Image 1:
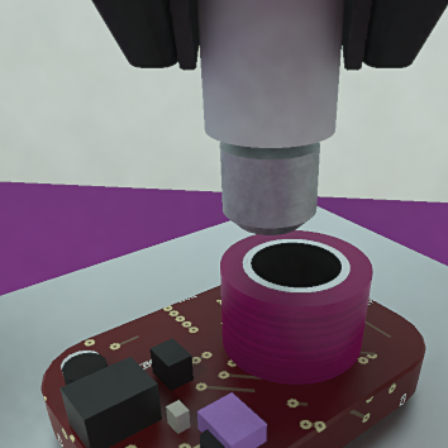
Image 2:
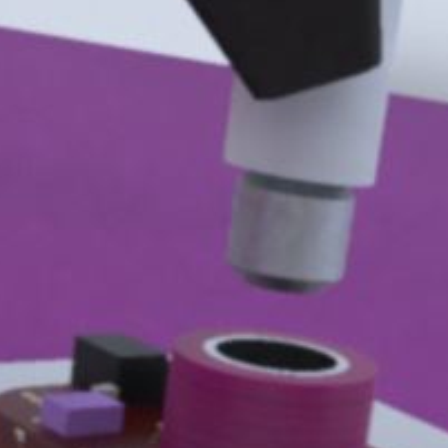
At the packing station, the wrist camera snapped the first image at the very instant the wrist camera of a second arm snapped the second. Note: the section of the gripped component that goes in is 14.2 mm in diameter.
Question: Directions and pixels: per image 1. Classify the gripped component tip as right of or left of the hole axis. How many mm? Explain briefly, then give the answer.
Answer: Bottom at (269, 221), hole at (296, 263)
Gap along the axis ≈ 7.8 mm
Pushed straight in, it lands at (268, 265)
Its miss has a component of 27.8 px left
Scale that way ≈ 6.18 px/mm
Offset = 27.8 / 6.18 = 4.5 mm
So: 4.5 mm left

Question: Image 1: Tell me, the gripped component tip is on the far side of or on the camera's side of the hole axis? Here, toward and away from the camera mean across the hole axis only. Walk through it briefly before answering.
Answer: Image 1: bottom at (269, 221), hole at (296, 263)
Image 2: bottom at (282, 284), hole at (276, 355)
Let g be the gap along the axis, d the offset away from image 1's camera, and s the offset to the right in image 1
s ≈ -4.5 mm
In image 1 it looks 6.3 mm out along the axis: 0.87 g + 0.49 d + 0.01 s = 6.3
In image 2 it looks -0.5 mm across the axis (right is positive): 1.0 d - 0.06 s = -0.5
Solving: g = 7.7 mm, d = -0.8 mm
So: Camera's side

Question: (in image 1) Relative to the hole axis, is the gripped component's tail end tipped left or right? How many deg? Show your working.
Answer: Bottom at (269, 221)
20 mm back along its center line: (270, 82)
If it were straight, that would be at (273, 82)
The difference has a component of 3.2 px left
At about 7.55 px/mm, that's 3.2 / 7.55 = 0.4 mm
Its tail end leans asin(0.4 / 20) = 1° that way, so its bottom points right
So: 1 degree left

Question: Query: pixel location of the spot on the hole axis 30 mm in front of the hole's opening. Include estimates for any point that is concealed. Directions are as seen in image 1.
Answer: (308, 64)

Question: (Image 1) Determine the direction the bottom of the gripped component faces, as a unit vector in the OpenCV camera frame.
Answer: [0.00, 0.83, 0.55]

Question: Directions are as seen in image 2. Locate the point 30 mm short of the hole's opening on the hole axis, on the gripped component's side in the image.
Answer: (311, 106)

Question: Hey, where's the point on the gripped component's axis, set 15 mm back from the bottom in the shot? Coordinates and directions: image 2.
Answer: (300, 162)

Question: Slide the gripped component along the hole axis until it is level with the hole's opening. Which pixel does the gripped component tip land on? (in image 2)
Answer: (273, 345)

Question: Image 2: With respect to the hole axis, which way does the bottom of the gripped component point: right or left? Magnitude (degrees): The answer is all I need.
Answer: 1 degree left

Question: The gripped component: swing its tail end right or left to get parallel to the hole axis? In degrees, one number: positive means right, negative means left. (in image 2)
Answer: -1
